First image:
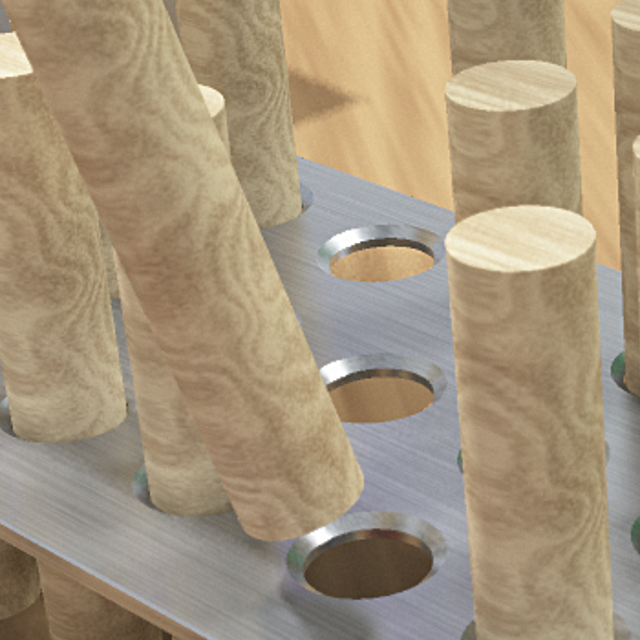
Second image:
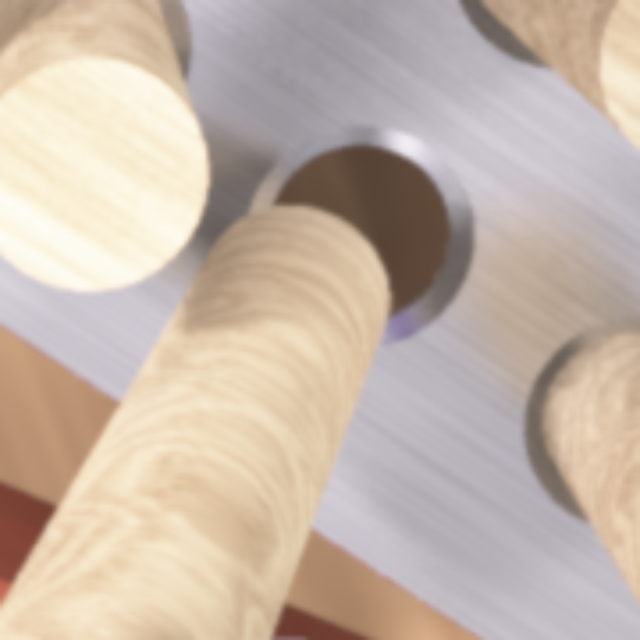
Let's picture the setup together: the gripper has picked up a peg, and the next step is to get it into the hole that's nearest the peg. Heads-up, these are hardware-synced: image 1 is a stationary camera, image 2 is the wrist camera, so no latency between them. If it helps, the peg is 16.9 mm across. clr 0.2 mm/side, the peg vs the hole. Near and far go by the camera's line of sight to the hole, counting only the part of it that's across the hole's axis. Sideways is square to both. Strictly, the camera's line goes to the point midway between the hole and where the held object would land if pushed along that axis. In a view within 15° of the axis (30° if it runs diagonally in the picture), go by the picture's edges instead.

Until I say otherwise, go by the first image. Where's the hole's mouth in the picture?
(366, 554)
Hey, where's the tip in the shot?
(302, 500)
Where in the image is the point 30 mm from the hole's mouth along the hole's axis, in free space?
(346, 353)
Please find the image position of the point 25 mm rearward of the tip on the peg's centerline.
(232, 340)
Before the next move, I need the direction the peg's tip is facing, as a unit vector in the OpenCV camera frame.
[0.31, 0.81, 0.50]
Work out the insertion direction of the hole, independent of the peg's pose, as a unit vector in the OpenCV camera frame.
[0.06, 0.87, 0.50]
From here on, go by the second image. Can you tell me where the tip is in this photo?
(294, 296)
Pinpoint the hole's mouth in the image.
(360, 238)
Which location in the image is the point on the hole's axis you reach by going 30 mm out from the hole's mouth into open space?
(404, 324)
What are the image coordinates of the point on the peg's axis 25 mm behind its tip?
(247, 394)
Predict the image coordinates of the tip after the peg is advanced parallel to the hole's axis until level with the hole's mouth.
(284, 269)
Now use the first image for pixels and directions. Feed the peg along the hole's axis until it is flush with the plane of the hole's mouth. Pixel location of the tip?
(309, 563)
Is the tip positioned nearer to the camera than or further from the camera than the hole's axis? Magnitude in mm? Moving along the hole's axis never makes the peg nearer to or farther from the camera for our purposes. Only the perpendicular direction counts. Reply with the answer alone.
1 mm nearer
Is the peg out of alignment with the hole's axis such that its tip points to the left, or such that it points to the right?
Right
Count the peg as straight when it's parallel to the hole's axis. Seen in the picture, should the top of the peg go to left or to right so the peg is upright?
right
